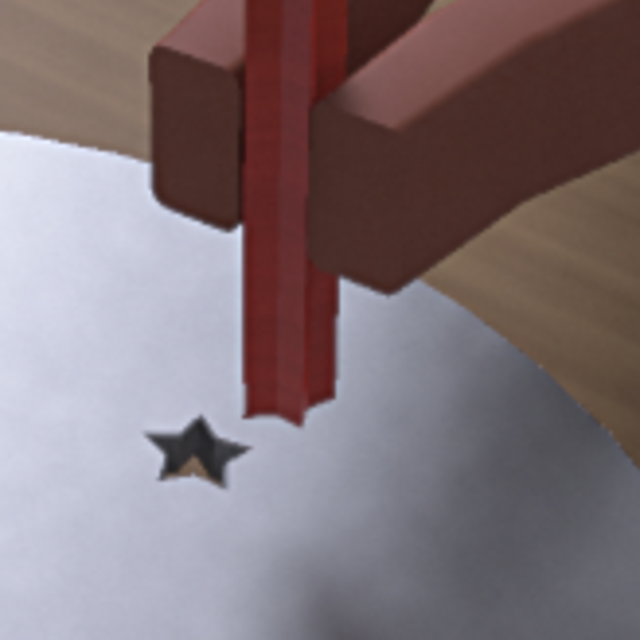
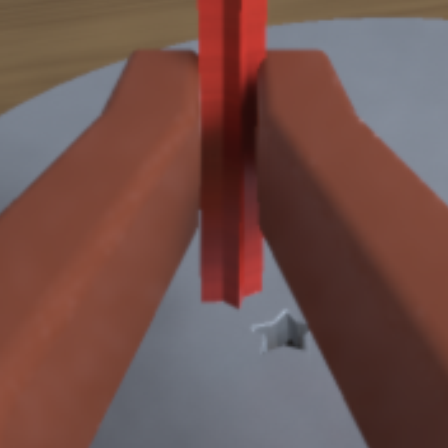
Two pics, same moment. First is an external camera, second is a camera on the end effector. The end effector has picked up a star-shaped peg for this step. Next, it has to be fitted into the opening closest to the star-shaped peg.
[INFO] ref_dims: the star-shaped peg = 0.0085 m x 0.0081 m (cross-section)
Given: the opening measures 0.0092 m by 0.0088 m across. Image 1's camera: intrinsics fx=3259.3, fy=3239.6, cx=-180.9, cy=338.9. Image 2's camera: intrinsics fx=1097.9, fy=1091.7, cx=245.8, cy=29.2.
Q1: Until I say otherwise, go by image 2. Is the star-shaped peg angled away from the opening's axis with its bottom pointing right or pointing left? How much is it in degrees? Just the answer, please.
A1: Left, 8°
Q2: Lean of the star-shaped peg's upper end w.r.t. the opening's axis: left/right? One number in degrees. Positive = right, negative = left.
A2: 8
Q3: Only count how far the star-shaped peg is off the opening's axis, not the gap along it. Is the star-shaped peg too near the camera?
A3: Yes
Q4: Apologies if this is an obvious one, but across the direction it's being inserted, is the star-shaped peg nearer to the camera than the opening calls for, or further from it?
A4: nearer
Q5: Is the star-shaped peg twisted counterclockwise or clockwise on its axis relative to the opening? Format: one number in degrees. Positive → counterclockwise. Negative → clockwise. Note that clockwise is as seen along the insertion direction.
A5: -13
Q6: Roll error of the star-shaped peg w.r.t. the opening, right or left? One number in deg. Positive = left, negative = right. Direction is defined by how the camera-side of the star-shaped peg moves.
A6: 13
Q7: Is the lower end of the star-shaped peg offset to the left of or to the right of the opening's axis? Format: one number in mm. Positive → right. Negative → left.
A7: -6.6
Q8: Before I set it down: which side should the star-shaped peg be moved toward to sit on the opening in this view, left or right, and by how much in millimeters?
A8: Right, 6.6 millimeters
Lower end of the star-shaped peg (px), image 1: (283,400)
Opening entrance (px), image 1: (197,453)
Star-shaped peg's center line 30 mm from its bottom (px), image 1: (289,114)
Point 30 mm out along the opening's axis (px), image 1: (236,196)
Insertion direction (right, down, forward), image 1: [-0.03, 0.74, 0.67]
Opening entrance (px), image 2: (284,331)
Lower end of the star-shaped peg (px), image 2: (228,291)
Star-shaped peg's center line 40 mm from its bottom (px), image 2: (229,9)
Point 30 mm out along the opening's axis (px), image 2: (257,138)
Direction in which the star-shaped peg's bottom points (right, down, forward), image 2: [-0.01, 0.93, 0.37]
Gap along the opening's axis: 9.0 mm
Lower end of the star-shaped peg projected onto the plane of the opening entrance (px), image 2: (237,347)
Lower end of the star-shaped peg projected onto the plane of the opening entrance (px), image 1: (270,474)
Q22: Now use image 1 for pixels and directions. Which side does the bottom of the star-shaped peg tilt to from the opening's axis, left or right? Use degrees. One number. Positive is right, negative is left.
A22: 7
